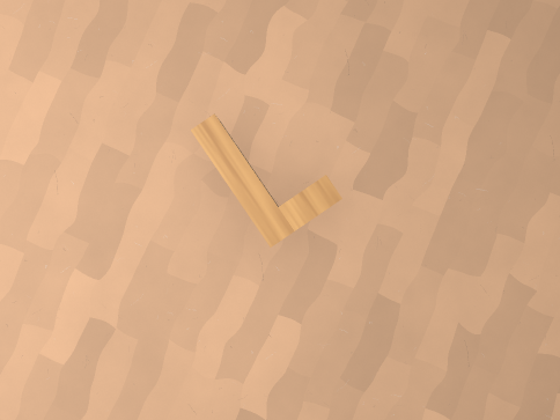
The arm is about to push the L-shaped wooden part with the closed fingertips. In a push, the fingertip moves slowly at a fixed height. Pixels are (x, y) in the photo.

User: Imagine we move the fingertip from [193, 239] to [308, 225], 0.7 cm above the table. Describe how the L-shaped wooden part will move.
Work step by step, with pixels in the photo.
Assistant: In the photo, it goes mostly right.
The center of mass is at [263, 188].
The push's line passes below the center of mass.
Pushing right, below the center of mass, turns it counterclockwise.
Answer: It slides, and turns counterclockwise by about 30° (seen from above).
